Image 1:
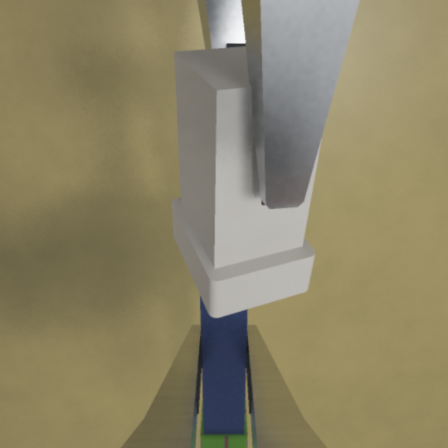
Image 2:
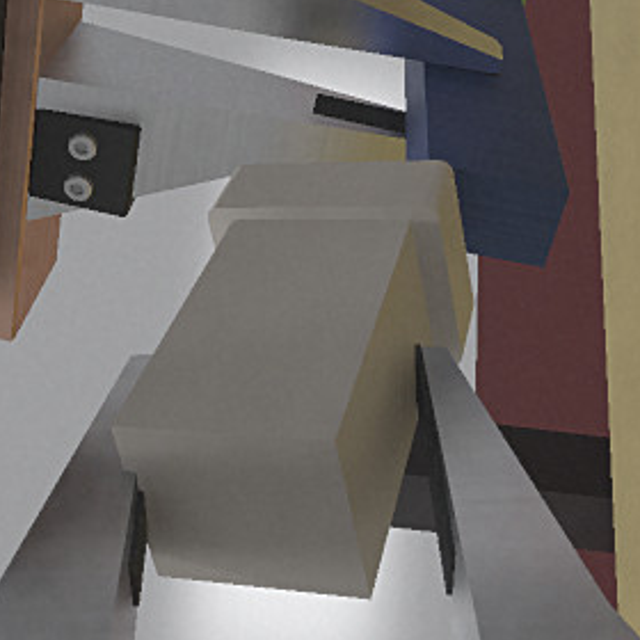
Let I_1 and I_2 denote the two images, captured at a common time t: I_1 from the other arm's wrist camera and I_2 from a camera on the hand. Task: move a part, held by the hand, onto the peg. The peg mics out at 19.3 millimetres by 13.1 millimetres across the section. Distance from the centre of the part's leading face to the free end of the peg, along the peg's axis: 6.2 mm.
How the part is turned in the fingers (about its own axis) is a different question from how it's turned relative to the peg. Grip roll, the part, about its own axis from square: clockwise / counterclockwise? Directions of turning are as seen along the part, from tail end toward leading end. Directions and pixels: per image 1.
Counterclockwise

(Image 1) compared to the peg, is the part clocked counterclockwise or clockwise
counterclockwise

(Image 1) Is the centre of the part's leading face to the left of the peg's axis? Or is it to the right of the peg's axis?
Right

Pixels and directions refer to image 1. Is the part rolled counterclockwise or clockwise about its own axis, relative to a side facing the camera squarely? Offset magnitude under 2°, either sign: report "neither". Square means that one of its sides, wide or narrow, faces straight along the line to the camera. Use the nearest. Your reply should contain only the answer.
Counterclockwise

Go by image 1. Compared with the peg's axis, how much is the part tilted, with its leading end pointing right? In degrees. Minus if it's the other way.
-1.6

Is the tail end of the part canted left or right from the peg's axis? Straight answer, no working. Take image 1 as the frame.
Right

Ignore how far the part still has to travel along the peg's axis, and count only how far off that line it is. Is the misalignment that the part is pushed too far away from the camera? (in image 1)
No

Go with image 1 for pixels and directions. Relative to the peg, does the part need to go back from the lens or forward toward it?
Back from the lens, 18 mm.

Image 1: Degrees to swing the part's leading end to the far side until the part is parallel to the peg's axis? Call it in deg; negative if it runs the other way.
-11.9

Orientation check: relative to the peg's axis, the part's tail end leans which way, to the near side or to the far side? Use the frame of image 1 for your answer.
Near side

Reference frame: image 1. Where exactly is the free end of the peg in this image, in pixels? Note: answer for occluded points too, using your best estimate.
(223, 247)

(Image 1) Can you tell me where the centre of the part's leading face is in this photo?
(236, 260)

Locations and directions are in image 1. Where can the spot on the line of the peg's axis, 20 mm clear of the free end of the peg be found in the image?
(223, 180)

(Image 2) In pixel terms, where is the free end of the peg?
(487, 216)

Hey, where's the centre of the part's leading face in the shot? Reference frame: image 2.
(354, 237)

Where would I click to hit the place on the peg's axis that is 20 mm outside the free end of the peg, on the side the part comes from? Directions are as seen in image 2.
(500, 316)

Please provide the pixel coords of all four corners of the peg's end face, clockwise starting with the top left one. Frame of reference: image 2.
(428, 163), (570, 190), (544, 267), (407, 241)

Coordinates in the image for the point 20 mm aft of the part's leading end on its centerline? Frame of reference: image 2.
(312, 337)

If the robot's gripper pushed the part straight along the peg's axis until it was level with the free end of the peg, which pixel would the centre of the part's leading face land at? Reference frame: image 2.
(355, 209)

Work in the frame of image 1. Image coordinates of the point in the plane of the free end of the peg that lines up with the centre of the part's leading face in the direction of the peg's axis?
(235, 282)
